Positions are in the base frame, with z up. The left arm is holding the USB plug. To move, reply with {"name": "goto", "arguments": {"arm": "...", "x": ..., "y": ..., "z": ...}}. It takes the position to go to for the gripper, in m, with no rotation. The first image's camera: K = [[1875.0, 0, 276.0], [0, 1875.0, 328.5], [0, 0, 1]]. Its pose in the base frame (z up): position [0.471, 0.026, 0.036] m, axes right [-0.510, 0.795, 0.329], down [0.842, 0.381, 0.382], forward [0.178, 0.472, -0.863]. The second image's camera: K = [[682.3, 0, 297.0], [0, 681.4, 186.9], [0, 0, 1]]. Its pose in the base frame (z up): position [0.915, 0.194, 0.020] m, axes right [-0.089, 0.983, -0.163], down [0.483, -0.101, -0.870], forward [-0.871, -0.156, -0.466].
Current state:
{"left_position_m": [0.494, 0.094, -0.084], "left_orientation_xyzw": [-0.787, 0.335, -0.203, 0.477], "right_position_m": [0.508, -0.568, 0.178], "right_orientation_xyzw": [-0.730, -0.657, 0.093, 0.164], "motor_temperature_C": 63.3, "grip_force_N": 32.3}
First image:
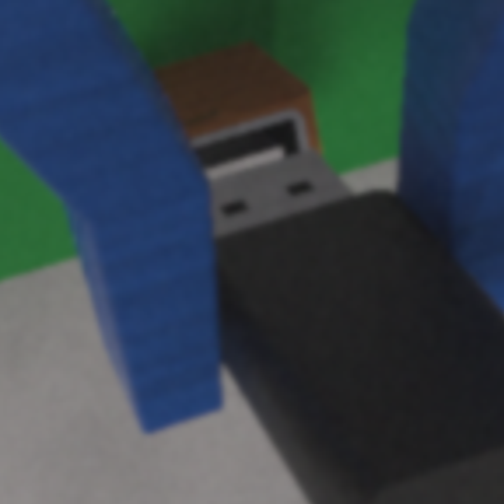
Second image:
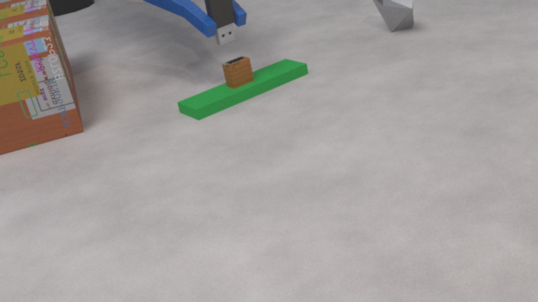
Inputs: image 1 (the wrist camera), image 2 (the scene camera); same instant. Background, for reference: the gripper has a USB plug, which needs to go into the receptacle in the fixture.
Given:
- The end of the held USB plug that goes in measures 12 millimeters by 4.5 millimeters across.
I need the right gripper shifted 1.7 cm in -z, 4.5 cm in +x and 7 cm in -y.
{"name": "goto", "arguments": {"arm": "right", "x": 0.553, "y": -0.638, "z": 0.161}}
